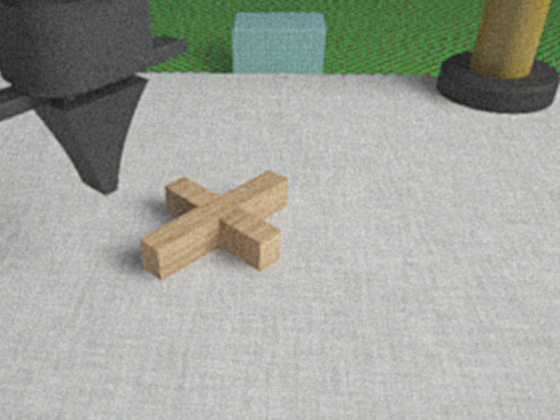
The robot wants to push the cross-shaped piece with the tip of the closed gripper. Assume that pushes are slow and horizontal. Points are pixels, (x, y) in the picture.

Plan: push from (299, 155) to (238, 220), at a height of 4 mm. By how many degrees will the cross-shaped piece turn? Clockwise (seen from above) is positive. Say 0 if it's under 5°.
9
